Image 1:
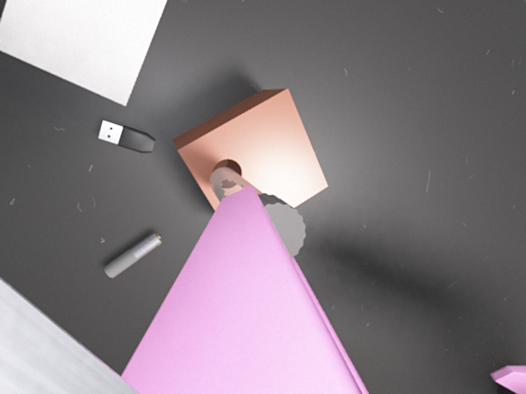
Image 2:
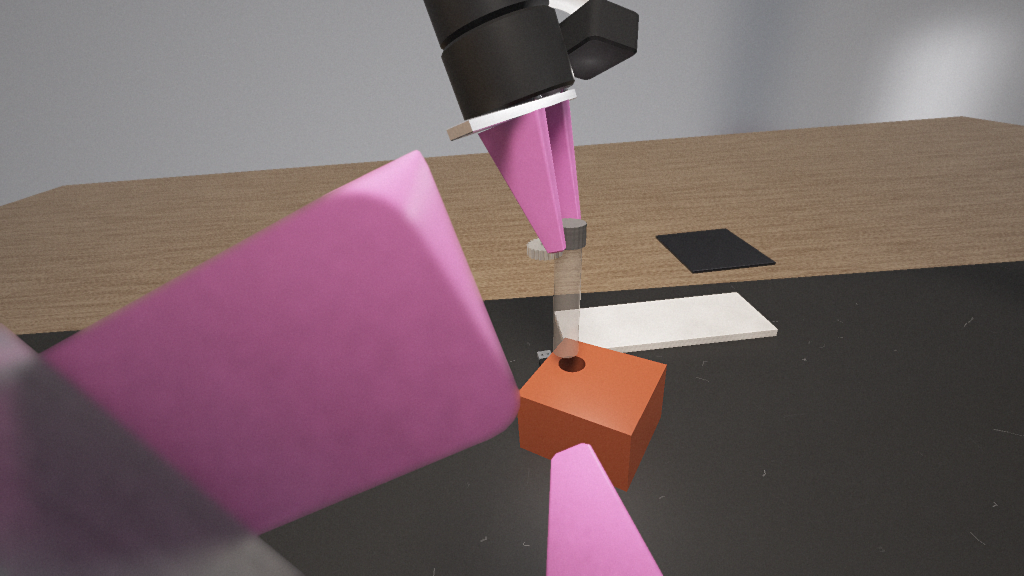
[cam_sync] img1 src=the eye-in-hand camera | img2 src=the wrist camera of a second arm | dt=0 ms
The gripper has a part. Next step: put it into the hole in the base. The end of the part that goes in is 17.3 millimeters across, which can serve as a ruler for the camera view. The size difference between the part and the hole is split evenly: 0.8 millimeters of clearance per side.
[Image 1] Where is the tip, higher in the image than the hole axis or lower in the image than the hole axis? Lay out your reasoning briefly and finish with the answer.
Tip at (223, 181), hole at (227, 173)
Gap along the axis ≈ 8.3 mm
Pushed straight in, it lands at (220, 177)
Its miss has a component of 3.5 px down in the image
Scale that way ≈ 1.57 px/mm
Offset = 3.5 / 1.57 = 2.2 mm
So: Lower
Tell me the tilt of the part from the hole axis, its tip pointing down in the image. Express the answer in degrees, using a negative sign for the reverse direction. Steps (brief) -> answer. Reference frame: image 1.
Tip at (223, 181)
30 mm back along its center line: (234, 192)
If it were straight, that would be at (236, 196)
The difference has a component of 4.0 px up in the image
At about 1.89 px/mm, that's 4.0 / 1.89 = 2.1 mm
Its tail end leans asin(2.1 / 30) = 4° that way, so its tip points down in the image
So: 4
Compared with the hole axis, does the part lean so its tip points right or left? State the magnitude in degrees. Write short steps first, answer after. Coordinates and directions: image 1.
Tip at (223, 181)
30 mm back along its center line: (234, 192)
If it were straight, that would be at (236, 196)
The difference has a component of 2.0 px left
At about 1.94 px/mm, that's 2.0 / 1.94 = 1.0 mm
Its tail end leans asin(1.0 / 30) = 2° that way, so its tip points right
So: 2° right
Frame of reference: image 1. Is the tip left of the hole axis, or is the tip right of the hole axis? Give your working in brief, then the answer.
Tip at (223, 181), hole at (227, 173)
Gap along the axis ≈ 8.3 mm
Pushed straight in, it lands at (220, 177)
Its miss has a component of 6.7 px left
Scale that way ≈ 1.6 px/mm
Offset = 6.7 / 1.6 = 4.2 mm
So: Left
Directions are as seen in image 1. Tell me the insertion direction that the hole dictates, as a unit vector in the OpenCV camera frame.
[-0.33, -0.30, 0.90]
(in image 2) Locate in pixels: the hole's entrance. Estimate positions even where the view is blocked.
(571, 363)
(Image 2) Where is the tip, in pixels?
(565, 352)
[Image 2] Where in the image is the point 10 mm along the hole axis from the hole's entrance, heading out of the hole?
(571, 352)
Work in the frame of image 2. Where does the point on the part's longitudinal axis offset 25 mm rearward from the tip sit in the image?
(566, 320)
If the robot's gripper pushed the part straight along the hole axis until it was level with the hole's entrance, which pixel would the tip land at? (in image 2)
(565, 362)
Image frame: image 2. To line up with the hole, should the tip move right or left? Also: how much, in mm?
4.3 mm right
